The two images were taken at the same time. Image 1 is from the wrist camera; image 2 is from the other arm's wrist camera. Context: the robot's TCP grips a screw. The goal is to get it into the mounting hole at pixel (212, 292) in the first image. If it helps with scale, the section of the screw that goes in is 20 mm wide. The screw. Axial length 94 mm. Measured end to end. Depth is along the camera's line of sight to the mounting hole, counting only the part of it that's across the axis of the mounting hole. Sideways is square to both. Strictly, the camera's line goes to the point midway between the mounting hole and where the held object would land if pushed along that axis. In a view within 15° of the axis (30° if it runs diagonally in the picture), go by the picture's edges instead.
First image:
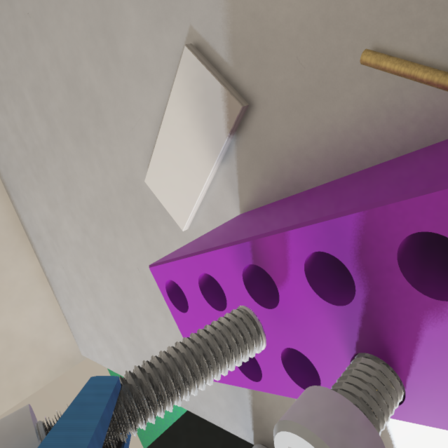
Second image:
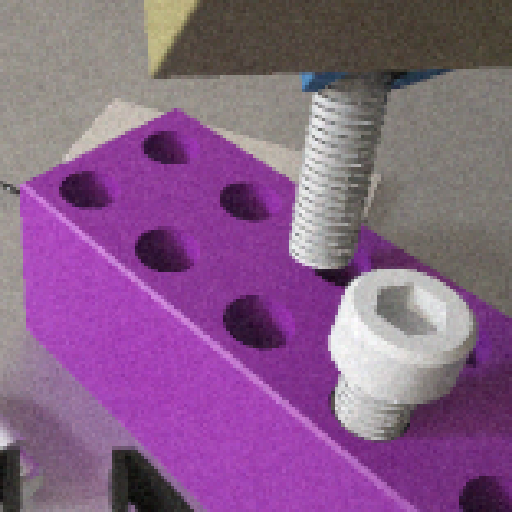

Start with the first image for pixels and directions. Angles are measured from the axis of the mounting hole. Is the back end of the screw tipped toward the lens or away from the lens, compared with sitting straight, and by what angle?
Away from the lens, 6°
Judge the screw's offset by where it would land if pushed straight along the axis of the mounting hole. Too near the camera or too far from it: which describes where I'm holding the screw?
Too near the camera.
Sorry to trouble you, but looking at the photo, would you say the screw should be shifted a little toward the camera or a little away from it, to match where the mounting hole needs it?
away
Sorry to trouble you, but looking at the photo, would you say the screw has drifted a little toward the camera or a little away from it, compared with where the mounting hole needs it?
toward
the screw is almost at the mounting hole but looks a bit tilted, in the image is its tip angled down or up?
its tip is angled down.
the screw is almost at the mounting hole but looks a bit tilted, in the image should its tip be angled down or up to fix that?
its tip should be angled up.
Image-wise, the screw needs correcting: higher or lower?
Higher
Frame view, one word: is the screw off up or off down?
down
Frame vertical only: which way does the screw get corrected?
Toward the top
